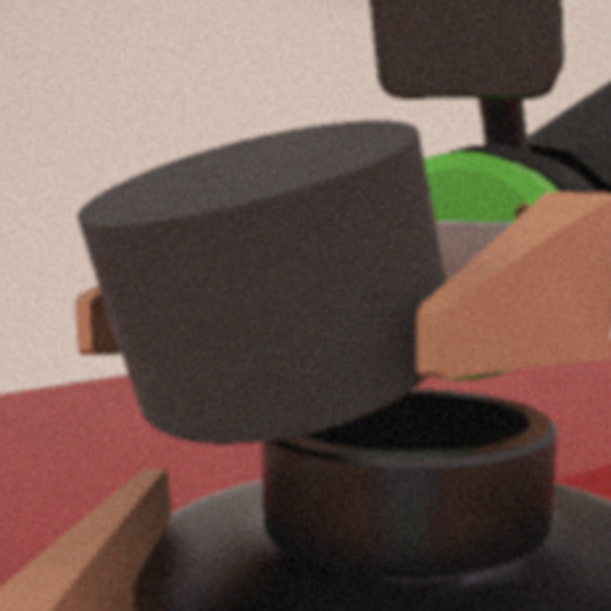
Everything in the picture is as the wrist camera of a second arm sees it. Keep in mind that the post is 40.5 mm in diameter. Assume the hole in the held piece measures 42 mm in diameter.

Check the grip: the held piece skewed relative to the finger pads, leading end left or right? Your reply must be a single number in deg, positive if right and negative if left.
6
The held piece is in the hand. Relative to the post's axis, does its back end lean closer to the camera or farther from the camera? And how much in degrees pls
14° closer
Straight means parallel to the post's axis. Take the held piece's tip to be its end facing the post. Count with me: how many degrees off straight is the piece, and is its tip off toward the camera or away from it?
14 degrees, away from the camera.
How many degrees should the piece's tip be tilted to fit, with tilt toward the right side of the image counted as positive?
-12°
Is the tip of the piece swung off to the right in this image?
Yes.
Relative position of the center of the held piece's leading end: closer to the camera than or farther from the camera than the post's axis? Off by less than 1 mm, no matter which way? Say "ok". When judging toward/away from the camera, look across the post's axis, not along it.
Farther
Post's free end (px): [408, 418]
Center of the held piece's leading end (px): [294, 360]
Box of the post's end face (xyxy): [265, 388, 551, 458]
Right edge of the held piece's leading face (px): [454, 329]
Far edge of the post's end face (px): [400, 388]
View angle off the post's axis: 76°
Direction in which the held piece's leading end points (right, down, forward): [0.19, 0.87, 0.46]
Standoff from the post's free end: 7.2 mm
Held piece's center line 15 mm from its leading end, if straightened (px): [293, 252]
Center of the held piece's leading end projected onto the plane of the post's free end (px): [295, 409]
